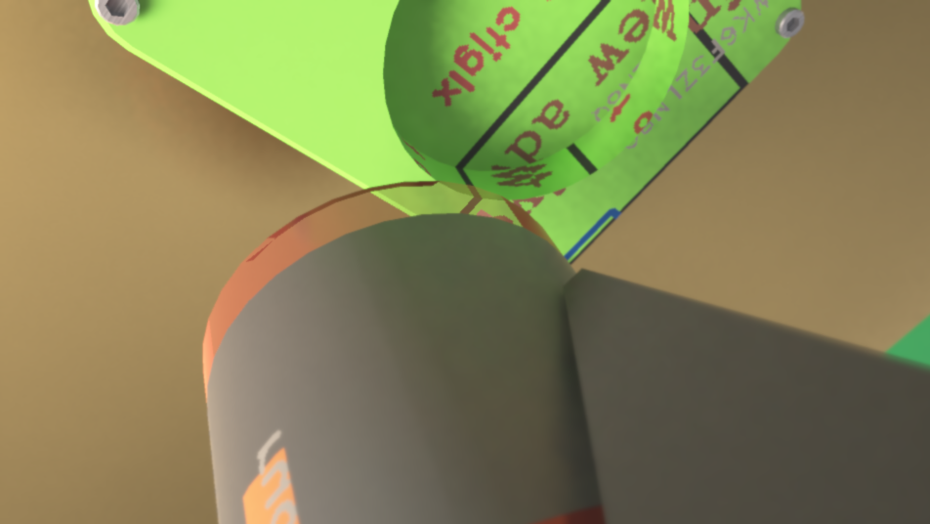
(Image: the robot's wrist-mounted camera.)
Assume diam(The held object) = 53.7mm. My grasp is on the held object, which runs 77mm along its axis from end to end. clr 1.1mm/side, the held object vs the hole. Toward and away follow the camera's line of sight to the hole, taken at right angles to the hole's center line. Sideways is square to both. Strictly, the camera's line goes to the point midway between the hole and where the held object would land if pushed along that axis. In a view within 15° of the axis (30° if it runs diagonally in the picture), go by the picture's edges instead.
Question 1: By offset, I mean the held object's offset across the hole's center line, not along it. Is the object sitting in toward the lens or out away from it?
out
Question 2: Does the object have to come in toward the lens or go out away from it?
in
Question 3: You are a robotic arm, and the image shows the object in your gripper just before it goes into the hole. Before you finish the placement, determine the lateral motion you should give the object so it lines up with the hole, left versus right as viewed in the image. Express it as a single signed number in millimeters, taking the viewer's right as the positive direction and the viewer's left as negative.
+43.2 mm
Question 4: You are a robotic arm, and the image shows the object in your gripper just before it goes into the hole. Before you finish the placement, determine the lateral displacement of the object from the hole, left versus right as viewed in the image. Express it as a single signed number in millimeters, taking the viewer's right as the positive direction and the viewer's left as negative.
-43.2 mm
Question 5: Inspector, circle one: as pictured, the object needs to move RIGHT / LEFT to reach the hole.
Right
